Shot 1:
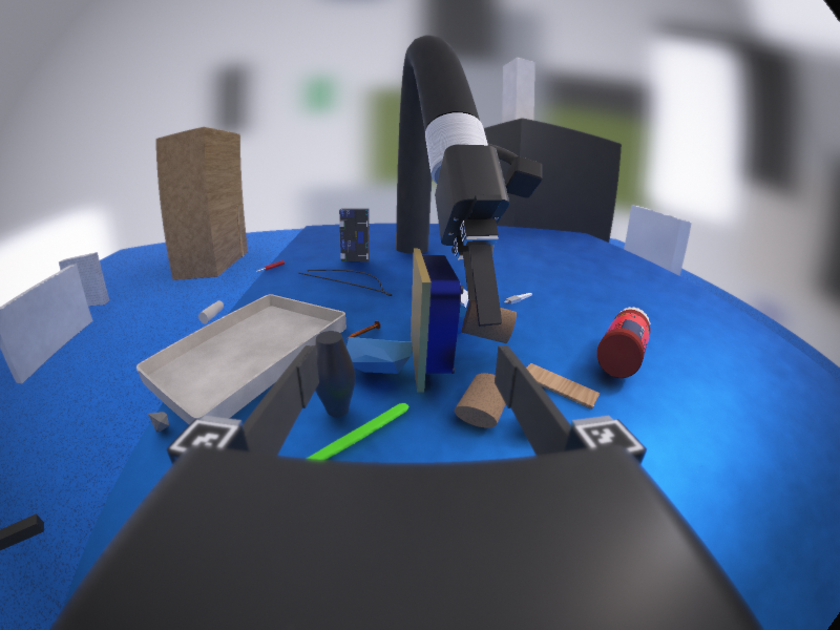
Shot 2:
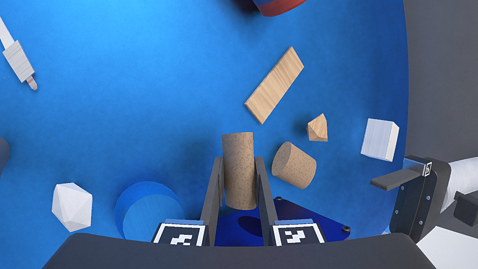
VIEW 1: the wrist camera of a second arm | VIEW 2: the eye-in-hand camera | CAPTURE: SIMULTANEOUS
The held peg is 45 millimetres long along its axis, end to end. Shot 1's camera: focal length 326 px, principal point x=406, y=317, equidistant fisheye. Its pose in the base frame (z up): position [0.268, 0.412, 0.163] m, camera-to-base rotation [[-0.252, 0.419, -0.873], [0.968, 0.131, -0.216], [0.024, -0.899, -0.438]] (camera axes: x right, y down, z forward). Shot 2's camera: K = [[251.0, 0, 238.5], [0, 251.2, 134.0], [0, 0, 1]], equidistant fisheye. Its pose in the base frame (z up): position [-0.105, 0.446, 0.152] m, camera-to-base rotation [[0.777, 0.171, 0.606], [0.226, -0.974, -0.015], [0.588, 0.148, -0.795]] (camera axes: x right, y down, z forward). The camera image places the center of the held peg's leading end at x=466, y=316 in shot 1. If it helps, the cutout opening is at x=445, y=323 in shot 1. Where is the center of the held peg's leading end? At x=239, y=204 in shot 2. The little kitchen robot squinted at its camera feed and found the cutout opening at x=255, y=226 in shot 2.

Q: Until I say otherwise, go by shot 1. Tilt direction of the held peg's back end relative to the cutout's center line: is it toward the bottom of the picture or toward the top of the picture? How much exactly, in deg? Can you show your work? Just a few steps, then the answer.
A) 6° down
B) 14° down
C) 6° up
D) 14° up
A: Leading end at x=466, y=316
30 mm back along its center line: x=496, y=324
If it were straight, that would be at x=497, y=316
The difference has a component of 7.8 px toward the bottom of the picture
At about 1.07 px/mm, that's 7.8 / 1.07 = 7.3 mm
Its back end leans asin(7.3 / 30) = 14° that way, so its leading end points toward the top of the picture
Final answer: B
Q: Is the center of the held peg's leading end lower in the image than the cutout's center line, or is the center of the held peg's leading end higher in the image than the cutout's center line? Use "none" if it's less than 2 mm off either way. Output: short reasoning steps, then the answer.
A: Leading end at x=466, y=316, cutout at x=445, y=323
Gap along the axis ≈ 21.4 mm
Pushed straight in, it lands at x=443, y=316
Its miss has a component of 6.9 px toward the top of the picture
Scale that way ≈ 1.13 px/mm
Offset = 6.9 / 1.13 = 6.1 mm
Final answer: Higher
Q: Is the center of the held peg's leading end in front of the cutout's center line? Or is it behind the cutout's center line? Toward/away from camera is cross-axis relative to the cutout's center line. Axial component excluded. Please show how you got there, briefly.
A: Shot 1: leading end at x=466, y=316, cutout at x=445, y=323
Shot 2: leading end at x=239, y=204, cutout at x=255, y=226
Let g be the gap along the axis, d the offset away from shot 1's camera, and s the offset downward in shot 1
s ≈ -6.1 mm
In shot 1 it looks 19.1 mm out along the axis: 0.99 g - 0.17 d = 19.1
In shot 2 it looks -10.0 mm across the axis (right is positive): -0.97 d - 0.23 s = -10.0
Solving: g = 21.3 mm, d = 11.8 mm
Final answer: Behind
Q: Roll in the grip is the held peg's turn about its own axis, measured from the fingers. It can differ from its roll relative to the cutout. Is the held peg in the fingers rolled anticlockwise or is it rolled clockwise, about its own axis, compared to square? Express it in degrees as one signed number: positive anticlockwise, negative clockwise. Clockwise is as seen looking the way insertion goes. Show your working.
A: Across its leading end, its midline runs from x=461, y=332 to x=471, y=300
Square in the fingers, that would run from x=463, y=332 to x=470, y=300
So it's rolled about 24° anticlockwise
Final answer: 24
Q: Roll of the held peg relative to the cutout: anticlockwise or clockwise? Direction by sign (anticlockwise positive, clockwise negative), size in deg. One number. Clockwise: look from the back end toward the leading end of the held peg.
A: -12
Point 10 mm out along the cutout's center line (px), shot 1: x=457, y=323
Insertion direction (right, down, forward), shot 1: [-1.00, 0.00, -0.05]
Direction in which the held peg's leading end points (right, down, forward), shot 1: [-0.97, -0.24, -0.04]
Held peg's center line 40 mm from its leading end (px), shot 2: x=236, y=141
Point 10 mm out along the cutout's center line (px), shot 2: x=255, y=213
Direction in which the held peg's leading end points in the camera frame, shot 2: [0.05, 1.00, -0.05]
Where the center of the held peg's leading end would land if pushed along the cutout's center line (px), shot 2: x=240, y=232
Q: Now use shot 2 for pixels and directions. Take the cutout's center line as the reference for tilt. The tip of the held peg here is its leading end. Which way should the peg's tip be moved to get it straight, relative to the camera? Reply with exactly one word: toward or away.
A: away
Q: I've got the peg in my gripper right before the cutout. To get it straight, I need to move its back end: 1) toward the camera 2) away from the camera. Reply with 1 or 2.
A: 1
